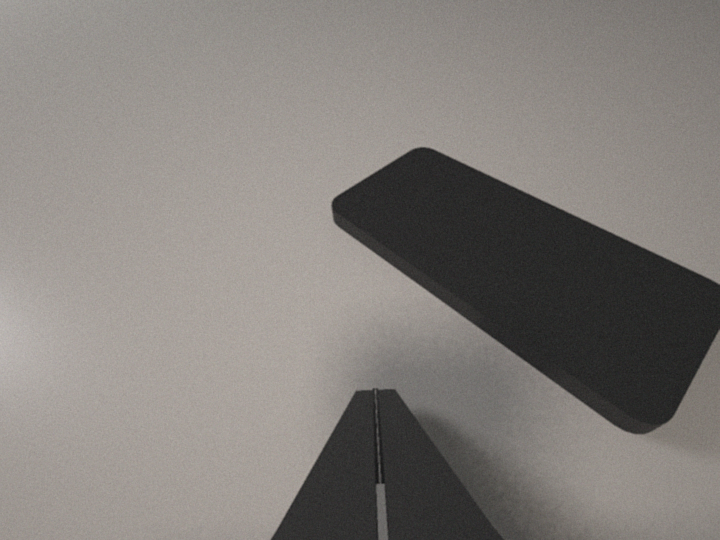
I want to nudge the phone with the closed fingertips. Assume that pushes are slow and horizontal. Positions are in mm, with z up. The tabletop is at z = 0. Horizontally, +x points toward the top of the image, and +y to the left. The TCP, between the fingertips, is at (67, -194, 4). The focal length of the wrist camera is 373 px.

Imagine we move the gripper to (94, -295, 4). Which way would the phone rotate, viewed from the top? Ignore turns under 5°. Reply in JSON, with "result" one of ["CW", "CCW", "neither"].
{"result": "CCW"}
